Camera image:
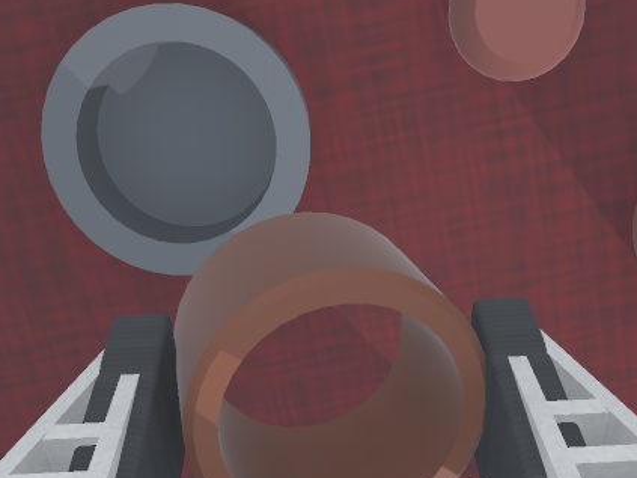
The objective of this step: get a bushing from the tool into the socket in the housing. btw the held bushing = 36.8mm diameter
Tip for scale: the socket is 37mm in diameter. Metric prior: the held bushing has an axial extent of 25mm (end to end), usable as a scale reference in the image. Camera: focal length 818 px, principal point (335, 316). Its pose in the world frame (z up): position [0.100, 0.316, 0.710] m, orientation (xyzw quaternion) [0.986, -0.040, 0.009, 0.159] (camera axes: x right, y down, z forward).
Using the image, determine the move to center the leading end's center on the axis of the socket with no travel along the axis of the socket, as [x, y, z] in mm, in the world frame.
[-22.0, 23.7, 0.0]
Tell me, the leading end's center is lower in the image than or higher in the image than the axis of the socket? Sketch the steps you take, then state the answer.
Leading end at (304, 337), socket at (176, 146)
Gap along the axis ≈ 44.9 mm
Pushed straight in, it lands at (305, 259)
Its miss has a component of 114.4 px down in the image
Scale that way ≈ 5.22 px/mm
Offset = 114.4 / 5.22 = 21.9 mm
Answer: Lower
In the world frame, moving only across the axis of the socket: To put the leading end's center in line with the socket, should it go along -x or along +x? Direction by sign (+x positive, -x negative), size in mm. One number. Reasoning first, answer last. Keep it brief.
Move right ≈ -23.7 mm, along [1.00, -0.08, 0.00]
Move down in the image ≈ -21.9 mm, along [-0.08, -1.00, 0.00]
x: -23.7 × 1.0 + -21.9 × -0.08 = -21.9 mm
Answer: -21.9
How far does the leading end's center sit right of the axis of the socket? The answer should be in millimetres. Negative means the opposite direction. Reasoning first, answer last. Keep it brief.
Leading end at (304, 337), socket at (176, 146)
Gap along the axis ≈ 44.9 mm
Pushed straight in, it lands at (305, 259)
Its miss has a component of 124.8 px right
Scale that way ≈ 5.26 px/mm
Offset = 124.8 / 5.26 = 23.7 mm
Answer: 23.7
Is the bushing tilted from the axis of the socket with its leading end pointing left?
Yes
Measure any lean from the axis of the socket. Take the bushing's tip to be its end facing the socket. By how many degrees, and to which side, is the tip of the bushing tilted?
11° to the left
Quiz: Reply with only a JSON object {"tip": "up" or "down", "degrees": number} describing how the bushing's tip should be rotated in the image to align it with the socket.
{"tip": "down", "degrees": 4}
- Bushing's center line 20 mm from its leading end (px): (335, 402)
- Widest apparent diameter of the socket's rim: 207 px
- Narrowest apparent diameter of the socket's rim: 194 px
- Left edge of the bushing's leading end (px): (174, 348)
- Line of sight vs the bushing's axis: 26°
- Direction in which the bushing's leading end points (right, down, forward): [-0.22, -0.37, 0.90]
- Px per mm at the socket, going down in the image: 5.5
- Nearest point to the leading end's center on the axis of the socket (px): (125, 184)
